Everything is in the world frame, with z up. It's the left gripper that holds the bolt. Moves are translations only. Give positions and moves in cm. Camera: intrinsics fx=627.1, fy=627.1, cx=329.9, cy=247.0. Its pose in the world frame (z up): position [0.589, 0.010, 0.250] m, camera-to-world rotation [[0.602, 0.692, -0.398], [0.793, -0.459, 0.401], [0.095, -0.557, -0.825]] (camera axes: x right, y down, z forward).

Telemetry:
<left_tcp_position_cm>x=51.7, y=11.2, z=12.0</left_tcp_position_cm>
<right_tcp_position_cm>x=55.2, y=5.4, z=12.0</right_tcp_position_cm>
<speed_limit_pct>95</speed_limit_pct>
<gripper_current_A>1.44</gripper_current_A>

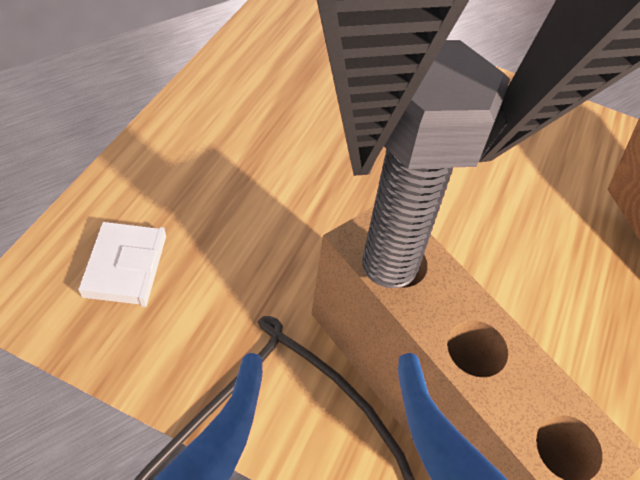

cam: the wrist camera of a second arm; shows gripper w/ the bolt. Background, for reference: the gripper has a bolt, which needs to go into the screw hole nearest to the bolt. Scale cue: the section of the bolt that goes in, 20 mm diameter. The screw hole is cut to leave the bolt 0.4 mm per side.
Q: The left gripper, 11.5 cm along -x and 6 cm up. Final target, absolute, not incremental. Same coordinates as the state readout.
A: x=40.2, y=11.2, z=18.0
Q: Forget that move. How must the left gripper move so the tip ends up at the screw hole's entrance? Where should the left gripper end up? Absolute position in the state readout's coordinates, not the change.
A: x=51.6, y=11.9, z=11.4
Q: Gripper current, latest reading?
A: 1.44 A
